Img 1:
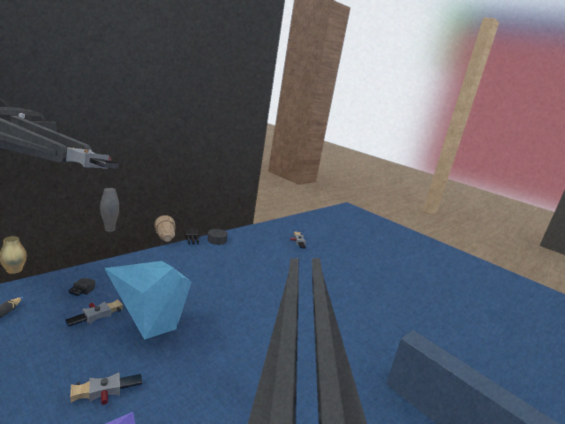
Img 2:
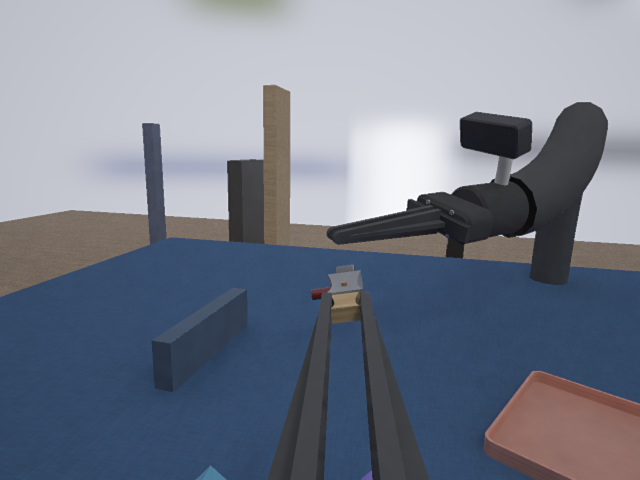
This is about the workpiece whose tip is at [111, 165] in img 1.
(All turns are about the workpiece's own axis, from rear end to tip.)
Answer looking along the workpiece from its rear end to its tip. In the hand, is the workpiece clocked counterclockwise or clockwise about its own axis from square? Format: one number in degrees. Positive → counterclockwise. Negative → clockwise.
8
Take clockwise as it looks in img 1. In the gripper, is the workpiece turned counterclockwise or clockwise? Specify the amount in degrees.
8° clockwise
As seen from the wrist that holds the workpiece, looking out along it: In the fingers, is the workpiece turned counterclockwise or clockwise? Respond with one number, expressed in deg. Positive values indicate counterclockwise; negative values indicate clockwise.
8
